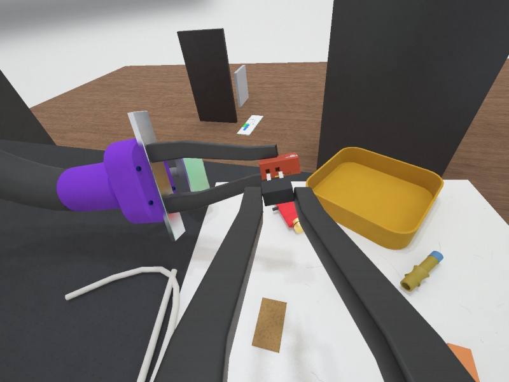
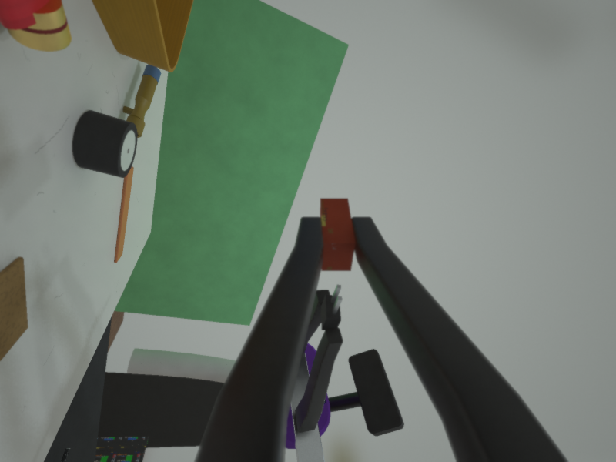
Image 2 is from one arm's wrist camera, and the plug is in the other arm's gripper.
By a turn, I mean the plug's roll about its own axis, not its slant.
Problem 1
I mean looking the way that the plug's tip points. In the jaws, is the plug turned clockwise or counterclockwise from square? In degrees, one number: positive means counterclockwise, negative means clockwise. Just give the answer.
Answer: 12

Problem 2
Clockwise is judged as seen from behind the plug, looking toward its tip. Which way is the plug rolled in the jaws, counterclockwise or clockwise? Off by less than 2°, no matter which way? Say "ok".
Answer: counterclockwise
